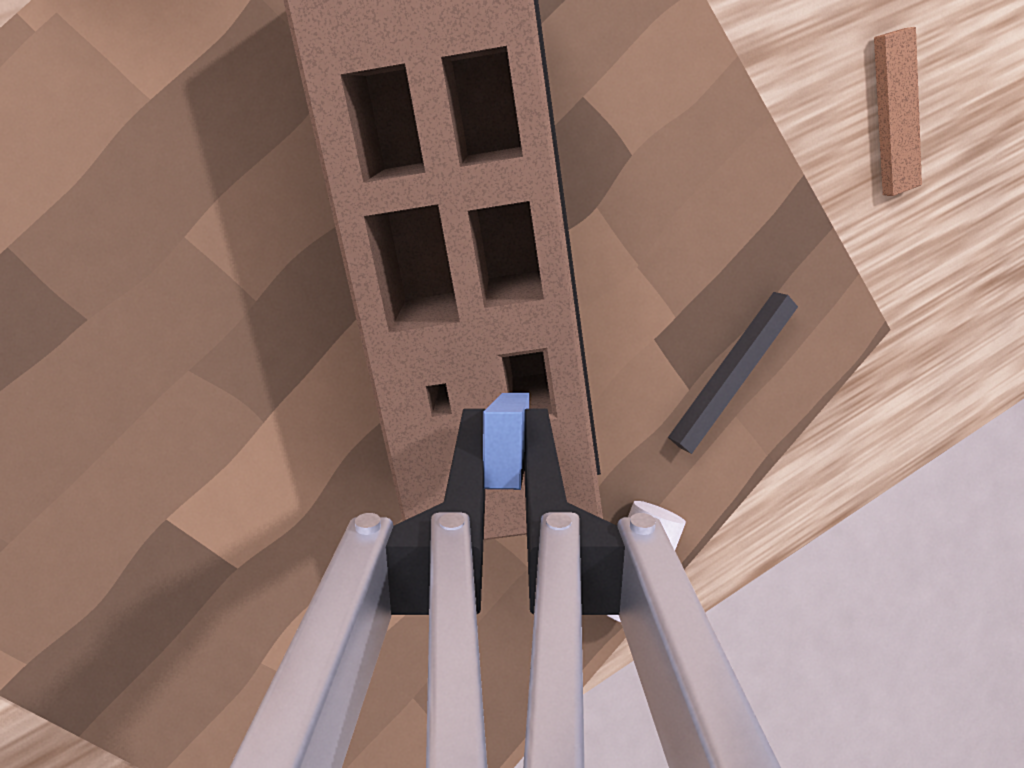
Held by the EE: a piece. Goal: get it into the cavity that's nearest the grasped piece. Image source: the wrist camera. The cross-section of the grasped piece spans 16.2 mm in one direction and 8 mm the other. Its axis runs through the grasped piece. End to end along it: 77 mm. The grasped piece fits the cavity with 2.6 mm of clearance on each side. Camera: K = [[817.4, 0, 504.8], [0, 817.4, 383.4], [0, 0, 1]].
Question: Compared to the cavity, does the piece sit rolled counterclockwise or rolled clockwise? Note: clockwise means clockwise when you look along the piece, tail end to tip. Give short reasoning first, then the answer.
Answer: Across its tip, its midline runs from [502, 419] to [528, 420]
Matched to the cavity, that would run from [502, 421] to [528, 417]
So it's rolled about 9° clockwise
Final answer: clockwise
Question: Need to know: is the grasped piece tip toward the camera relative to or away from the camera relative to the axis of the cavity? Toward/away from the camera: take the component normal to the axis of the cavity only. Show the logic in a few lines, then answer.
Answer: Tip at [515, 419], cavity at [527, 387]
Gap along the axis ≈ 15.5 mm
Pushed straight in, it lands at [515, 401]
Its miss has a component of 13.6 px away from the camera
Scale that way ≈ 2.94 px/mm
Offset = 13.6 / 2.94 = 4.6 mm
Final answer: away
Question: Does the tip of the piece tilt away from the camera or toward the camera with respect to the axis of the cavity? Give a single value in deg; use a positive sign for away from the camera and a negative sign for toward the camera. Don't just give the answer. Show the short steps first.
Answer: If it were straight, the piece would be seen about 23° from end-on
It's seen about 5° from end-on
Its tail end leans 23 - 5 = 18° toward the camera, so its tip points away from the camera
Final answer: 18
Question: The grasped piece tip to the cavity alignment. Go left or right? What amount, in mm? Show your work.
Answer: Tip at [515, 419], cavity at [527, 387]
Gap along the axis ≈ 15.5 mm
Pushed straight in, it lands at [515, 401]
Its miss has a component of 12.1 px left
Scale that way ≈ 3.14 px/mm
Offset = 12.1 / 3.14 = 3.9 mm
Final answer: 3.9 mm right
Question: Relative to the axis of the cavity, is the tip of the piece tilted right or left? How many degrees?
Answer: 2 degrees right
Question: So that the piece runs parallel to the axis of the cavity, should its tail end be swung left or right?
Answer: right
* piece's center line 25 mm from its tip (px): [512, 427]
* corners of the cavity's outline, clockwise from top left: [501, 358], [543, 352], [552, 415], [512, 421]
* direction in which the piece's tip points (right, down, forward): [0.05, -0.04, 1.00]
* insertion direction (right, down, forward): [0.01, -0.34, 0.94]
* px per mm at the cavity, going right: 3.2
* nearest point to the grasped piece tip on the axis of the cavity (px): [528, 405]
